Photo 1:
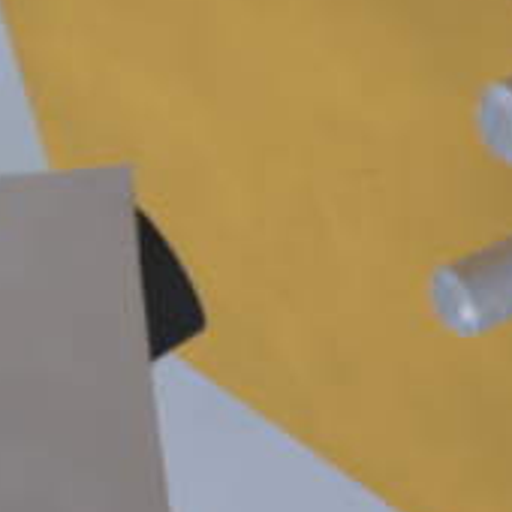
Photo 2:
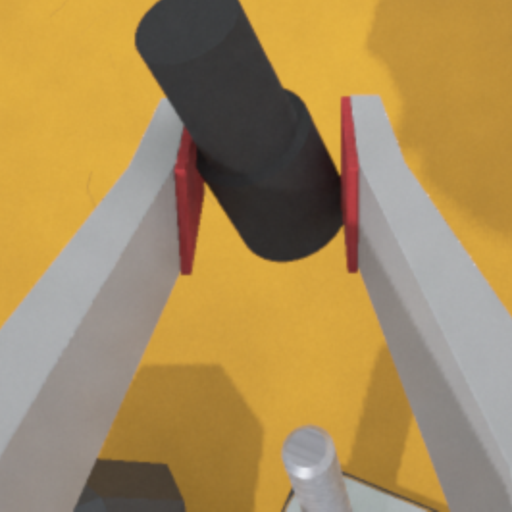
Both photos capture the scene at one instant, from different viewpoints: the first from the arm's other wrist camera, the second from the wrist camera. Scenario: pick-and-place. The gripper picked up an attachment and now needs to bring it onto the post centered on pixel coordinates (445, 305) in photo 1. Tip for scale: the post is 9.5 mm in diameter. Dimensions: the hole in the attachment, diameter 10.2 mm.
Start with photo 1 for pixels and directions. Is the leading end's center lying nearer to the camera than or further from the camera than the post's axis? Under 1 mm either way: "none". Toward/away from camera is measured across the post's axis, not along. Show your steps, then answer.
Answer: Photo 1: leading end at [165, 265], post at [445, 305]
Photo 2: leading end at [294, 212], post at [306, 447]
Let g be the gap along the axis, d the offset away from photo 1's camera, and s the offset downward in photo 1
s ≈ -19.8 mm
In photo 1 it looks 32.9 mm out along the axis: 0.89 g + 0.45 d + 0.03 s = 32.9
In photo 2 it looks 38.2 mm out along the axis: 0.42 g + 0.87 d - 0.27 s = 38.2
Solving: g = 24.5 mm, d = 25.9 mm
Final answer: further
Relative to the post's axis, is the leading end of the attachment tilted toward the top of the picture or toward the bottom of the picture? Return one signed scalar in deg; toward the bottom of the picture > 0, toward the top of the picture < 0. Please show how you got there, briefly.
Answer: Leading end at [165, 265]
10 mm back along its center line: [107, 301]
If it were straight, that would be at [103, 291]
The difference has a component of 10.3 px toward the bottom of the picture
At about 7.05 px/mm, that's 10.3 / 7.05 = 1.5 mm
Its tail end leans asin(1.5 / 10) = 9° that way, so its leading end points toward the top of the picture
Final answer: -9
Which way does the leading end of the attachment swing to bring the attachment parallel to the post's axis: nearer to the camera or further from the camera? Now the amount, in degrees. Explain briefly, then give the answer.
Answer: Leading end at [165, 265]
10 mm back along its center line: [107, 301]
If it were straight, that would be at [103, 291]
The difference has a component of 1.4 px further from the camera
At about 1.57 px/mm, that's 1.4 / 1.57 = 0.9 mm
Its tail end leans asin(0.9 / 10) = 5° that way, so its leading end points nearer to the camera
Final answer: further, 5°
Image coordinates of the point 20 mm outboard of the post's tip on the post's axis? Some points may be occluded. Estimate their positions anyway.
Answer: [311, 367]
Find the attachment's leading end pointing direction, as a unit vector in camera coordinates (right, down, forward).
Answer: [0.85, -0.49, 0.22]
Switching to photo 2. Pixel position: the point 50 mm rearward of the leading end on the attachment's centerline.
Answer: [189, 27]
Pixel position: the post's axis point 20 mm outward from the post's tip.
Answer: [289, 394]
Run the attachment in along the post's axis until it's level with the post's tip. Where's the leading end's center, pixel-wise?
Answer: [312, 284]
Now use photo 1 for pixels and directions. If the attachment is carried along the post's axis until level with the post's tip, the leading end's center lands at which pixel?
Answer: [310, 205]
